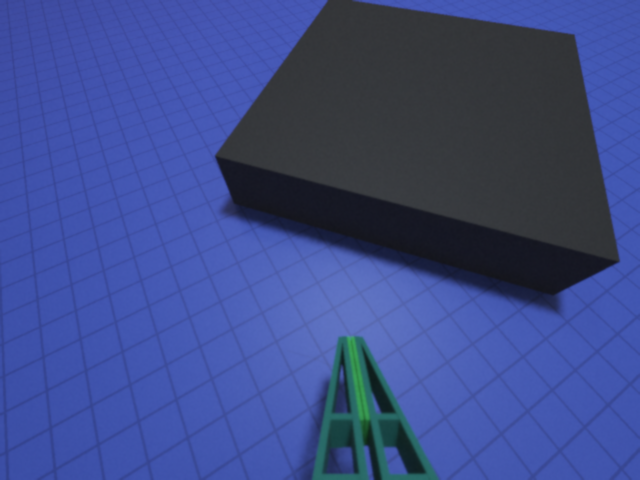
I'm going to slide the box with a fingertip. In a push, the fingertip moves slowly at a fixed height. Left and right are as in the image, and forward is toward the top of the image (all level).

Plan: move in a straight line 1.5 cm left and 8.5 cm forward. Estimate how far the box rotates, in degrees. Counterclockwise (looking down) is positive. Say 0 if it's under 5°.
-10

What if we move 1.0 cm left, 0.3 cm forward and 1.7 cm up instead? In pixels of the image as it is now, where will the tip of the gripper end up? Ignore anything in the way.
(318, 321)

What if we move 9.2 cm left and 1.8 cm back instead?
(34, 410)
